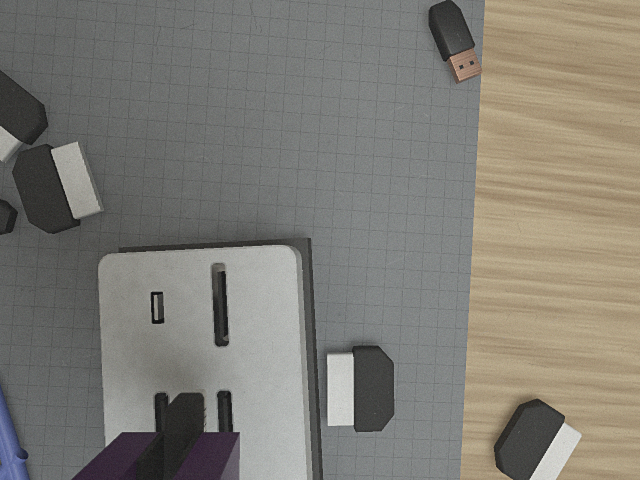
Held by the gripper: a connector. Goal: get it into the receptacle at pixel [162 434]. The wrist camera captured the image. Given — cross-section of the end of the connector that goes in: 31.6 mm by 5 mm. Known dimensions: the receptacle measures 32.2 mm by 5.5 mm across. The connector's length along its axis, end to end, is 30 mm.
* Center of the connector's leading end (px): (199, 434)
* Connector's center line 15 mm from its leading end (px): (187, 452)
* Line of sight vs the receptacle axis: 29 degrees
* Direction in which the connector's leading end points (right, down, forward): [-0.01, 0.01, 1.00]
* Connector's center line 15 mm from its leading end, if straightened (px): (184, 452)
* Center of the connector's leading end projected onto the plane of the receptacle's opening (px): (212, 417)
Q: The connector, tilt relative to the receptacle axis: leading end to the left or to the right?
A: Left
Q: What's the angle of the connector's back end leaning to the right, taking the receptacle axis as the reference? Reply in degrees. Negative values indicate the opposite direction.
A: 3
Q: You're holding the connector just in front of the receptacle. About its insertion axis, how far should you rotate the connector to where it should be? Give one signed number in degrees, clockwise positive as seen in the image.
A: -3°
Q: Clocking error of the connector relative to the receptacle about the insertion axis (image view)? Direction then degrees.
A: CW 3 deg
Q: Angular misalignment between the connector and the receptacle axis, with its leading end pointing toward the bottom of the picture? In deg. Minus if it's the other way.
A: -1
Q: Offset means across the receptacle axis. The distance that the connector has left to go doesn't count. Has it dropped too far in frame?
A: No
